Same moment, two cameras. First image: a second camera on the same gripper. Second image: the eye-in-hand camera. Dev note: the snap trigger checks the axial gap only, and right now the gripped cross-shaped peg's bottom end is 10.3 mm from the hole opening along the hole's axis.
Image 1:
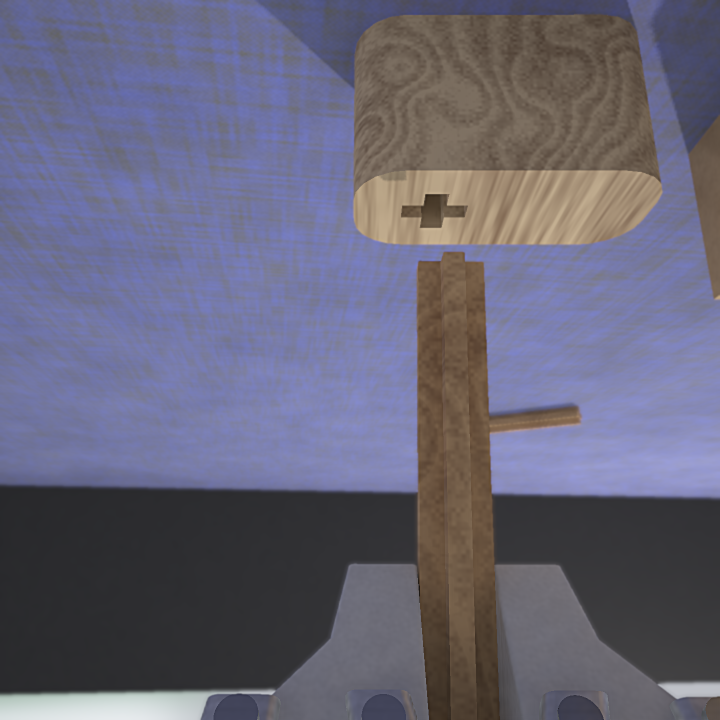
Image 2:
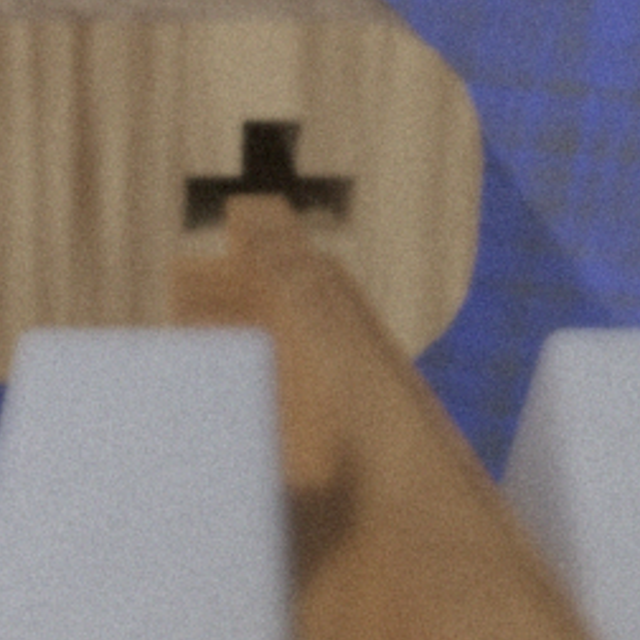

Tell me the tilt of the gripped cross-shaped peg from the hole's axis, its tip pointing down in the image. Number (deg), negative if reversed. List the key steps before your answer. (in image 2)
Tip at [252, 281]
50 mm back along its center line: [391, 566]
If it were straight, that would be at [369, 615]
The difference has a component of 48.7 px up in the image
At about 24.55 px/mm, that's 48.7 / 24.55 = 2.0 mm
Its rear end leans asin(2.0 / 50) = 2° that way, so its tip points down in the image
Answer: +2

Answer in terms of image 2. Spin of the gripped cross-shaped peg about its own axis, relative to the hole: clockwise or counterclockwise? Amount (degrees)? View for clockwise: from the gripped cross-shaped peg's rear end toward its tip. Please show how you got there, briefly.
Across its tip, its midline runs from [166, 282] to [337, 281]
Matched to the hole, that would run from [166, 282] to [337, 281]
So it's rolled about 0°
Answer: 0°

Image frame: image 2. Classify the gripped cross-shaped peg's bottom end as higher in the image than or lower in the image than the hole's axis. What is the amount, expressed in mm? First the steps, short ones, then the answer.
Tip at [252, 281], hole at [268, 204]
Gap along the axis ≈ 10.3 mm
Pushed straight in, it lands at [236, 238]
Its miss has a component of 34.2 px down in the image
Scale that way ≈ 16.19 px/mm
Offset = 34.2 / 16.19 = 2.1 mm
Answer: 2.1 mm lower

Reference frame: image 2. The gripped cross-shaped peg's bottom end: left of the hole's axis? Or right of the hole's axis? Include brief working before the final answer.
Tip at [252, 281], hole at [268, 204]
Gap along the axis ≈ 10.3 mm
Pushed straight in, it lands at [236, 238]
Its miss has a component of 30.6 px left
Scale that way ≈ 16.47 px/mm
Offset = 30.6 / 16.47 = 1.9 mm
Answer: left

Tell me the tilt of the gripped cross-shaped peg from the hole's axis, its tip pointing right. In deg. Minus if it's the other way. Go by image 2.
-1

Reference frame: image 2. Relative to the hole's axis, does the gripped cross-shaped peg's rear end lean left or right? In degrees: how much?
1° right
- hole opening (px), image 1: [433, 211]
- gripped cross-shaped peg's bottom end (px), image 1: [449, 264]
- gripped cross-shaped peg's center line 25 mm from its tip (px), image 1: [452, 429]
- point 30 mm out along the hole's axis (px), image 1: [440, 394]
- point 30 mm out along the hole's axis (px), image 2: [326, 341]
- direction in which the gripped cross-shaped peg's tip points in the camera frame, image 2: [-0.02, -0.32, 0.95]
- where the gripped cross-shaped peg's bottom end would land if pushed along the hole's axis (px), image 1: [447, 204]

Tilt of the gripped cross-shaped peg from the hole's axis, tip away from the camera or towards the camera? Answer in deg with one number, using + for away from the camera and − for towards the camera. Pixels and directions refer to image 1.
-2

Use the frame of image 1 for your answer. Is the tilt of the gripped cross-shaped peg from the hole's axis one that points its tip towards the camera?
yes
